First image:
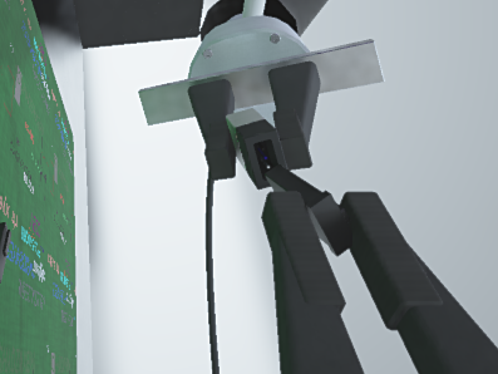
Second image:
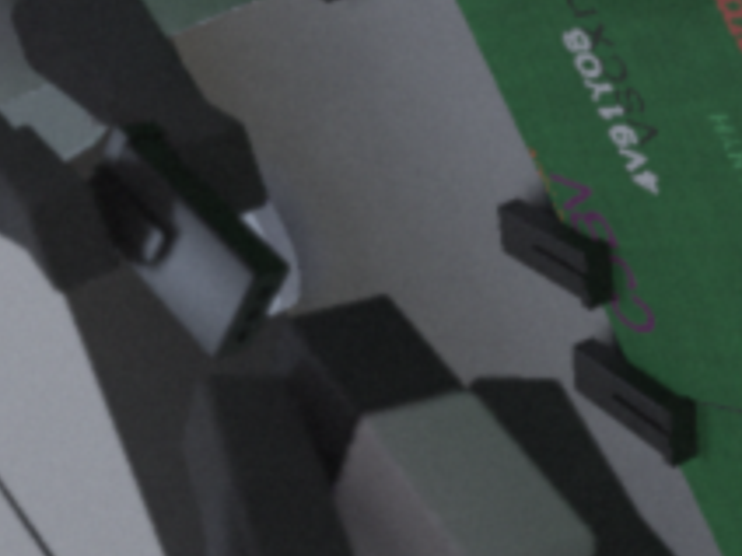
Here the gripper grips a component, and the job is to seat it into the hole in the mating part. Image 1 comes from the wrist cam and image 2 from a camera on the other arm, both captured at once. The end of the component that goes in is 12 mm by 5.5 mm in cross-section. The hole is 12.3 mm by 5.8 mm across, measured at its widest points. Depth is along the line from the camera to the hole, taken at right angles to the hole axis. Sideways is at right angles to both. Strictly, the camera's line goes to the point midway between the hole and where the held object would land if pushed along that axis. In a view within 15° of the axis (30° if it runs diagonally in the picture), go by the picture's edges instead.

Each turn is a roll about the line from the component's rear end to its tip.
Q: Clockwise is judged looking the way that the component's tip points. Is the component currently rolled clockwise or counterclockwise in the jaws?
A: Counterclockwise
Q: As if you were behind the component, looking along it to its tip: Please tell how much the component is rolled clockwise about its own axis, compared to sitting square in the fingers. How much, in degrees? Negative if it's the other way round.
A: -30
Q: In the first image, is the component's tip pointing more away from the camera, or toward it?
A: Away
